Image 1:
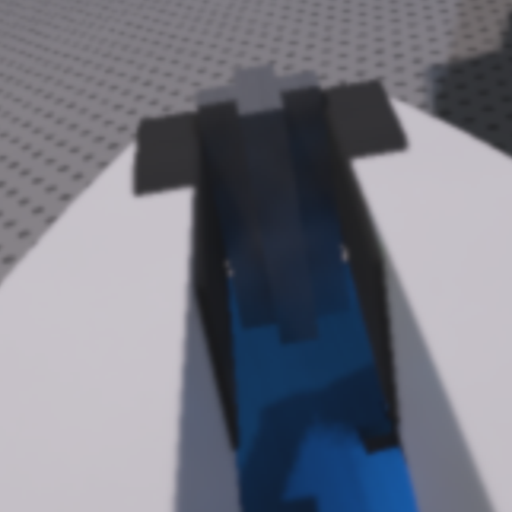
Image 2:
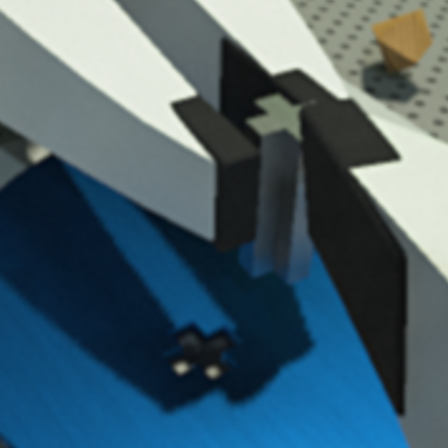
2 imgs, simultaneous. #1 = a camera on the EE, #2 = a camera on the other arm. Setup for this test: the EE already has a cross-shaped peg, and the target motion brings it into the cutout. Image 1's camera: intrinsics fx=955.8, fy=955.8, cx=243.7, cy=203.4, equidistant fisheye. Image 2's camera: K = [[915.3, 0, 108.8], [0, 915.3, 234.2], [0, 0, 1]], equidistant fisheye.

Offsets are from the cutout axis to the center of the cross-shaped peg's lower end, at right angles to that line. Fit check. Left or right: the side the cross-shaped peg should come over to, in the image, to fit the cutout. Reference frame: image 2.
Left
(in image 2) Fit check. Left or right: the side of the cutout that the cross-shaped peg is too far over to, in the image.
Right
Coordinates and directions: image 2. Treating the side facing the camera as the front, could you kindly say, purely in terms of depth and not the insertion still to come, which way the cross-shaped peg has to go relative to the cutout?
Toward the front
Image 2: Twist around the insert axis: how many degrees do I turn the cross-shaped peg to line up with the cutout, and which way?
6°, counterclockwise
